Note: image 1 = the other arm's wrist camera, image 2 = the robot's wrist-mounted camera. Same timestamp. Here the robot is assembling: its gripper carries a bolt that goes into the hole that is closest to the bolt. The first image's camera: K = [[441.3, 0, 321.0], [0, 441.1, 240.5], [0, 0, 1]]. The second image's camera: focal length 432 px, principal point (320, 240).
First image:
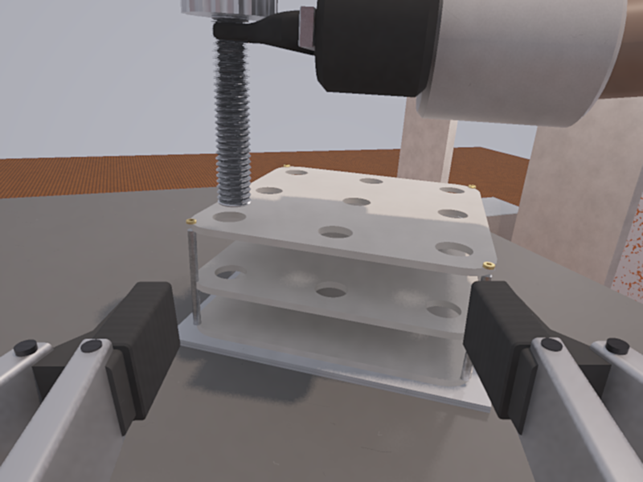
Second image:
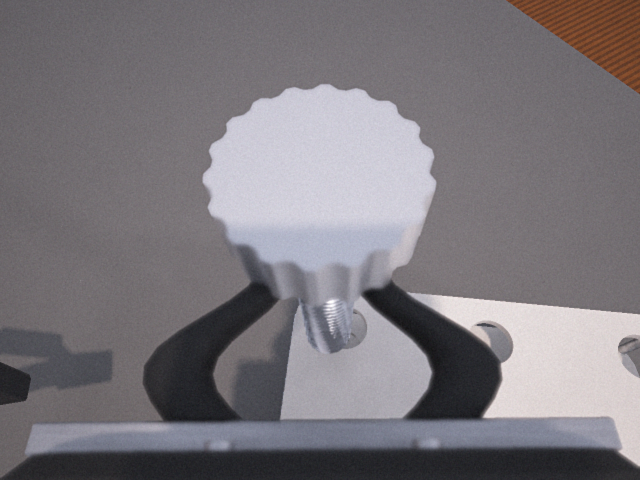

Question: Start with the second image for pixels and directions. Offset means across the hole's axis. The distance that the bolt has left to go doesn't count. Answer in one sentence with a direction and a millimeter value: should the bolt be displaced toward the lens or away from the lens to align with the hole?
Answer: It should be displaced 7 mm away from the lens.
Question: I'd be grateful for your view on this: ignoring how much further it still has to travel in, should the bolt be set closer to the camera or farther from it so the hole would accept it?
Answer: farther
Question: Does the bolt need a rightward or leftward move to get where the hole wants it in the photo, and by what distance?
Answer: Rightward, 7 mm
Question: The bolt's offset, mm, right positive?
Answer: -7 mm
